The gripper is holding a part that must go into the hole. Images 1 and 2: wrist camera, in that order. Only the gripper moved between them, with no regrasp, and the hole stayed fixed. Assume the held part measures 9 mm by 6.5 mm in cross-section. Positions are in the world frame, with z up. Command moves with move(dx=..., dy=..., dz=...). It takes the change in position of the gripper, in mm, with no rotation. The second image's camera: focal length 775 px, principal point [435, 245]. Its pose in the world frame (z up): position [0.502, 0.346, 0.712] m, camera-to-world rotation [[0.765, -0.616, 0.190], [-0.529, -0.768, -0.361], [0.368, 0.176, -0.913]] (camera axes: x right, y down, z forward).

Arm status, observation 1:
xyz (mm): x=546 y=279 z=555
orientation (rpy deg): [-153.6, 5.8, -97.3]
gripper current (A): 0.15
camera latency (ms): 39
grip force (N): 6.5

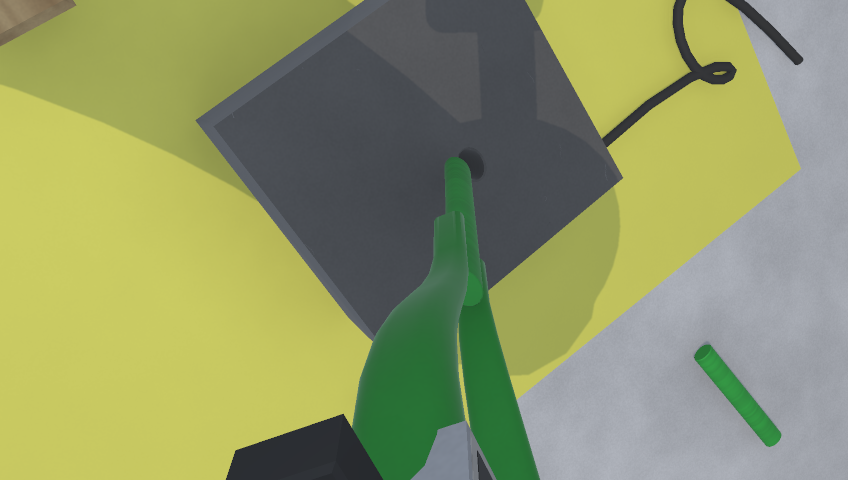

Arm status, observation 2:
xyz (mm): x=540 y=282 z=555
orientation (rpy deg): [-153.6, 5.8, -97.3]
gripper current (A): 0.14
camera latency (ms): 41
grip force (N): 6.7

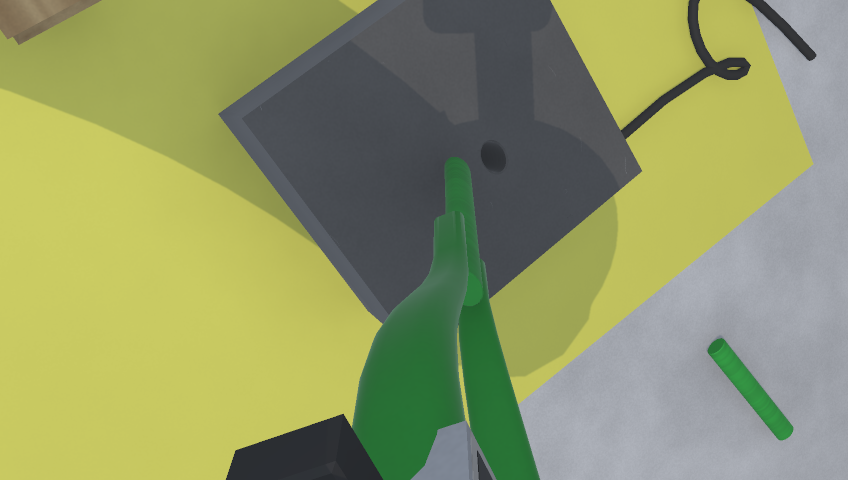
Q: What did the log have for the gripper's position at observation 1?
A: x=546 y=279 z=555

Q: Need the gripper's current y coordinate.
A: 282 mm

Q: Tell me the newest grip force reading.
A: 6.7 N
